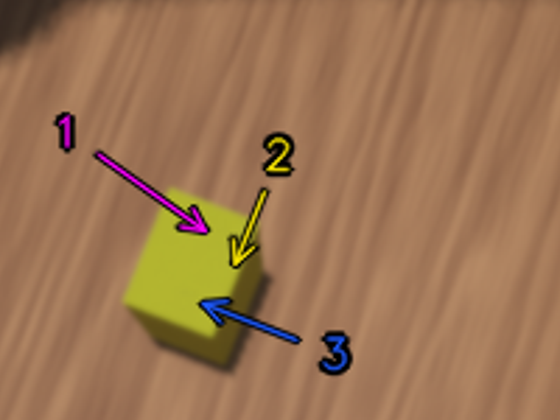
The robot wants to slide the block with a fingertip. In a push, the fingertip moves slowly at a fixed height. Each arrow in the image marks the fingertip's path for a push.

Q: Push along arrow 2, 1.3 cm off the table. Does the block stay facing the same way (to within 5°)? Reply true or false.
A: false
